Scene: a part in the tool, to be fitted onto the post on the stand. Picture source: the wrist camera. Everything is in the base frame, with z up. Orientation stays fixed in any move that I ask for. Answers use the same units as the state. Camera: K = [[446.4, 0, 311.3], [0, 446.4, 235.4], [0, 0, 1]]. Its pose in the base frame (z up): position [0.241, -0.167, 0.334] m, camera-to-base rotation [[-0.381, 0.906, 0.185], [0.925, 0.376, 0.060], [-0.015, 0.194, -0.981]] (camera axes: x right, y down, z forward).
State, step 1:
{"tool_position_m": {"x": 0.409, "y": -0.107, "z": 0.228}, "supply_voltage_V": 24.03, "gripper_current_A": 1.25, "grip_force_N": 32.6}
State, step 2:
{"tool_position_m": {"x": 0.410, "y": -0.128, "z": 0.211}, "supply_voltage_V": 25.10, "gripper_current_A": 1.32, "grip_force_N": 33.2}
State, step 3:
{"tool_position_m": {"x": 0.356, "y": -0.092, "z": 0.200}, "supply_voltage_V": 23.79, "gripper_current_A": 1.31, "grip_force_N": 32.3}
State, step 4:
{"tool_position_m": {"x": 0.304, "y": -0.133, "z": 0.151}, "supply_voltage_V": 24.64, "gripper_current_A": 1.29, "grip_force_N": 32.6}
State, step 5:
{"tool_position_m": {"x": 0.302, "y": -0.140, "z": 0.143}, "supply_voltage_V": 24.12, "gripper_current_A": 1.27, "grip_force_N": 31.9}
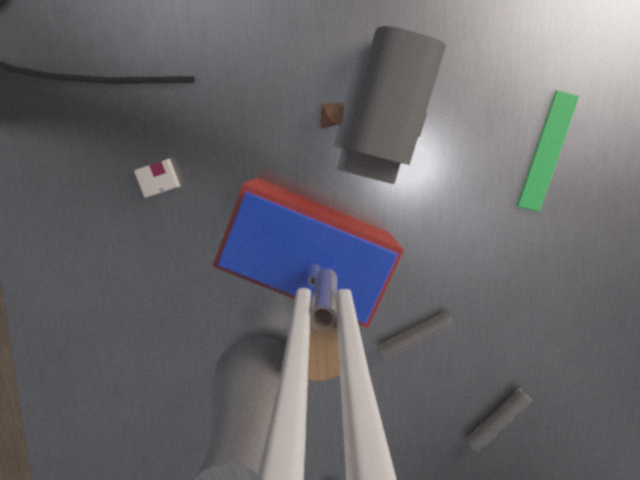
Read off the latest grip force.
31.9 N

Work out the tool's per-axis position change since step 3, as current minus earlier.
{"x": -0.054, "y": -0.048, "z": -0.057}

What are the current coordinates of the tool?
{"x": 0.302, "y": -0.140, "z": 0.143}
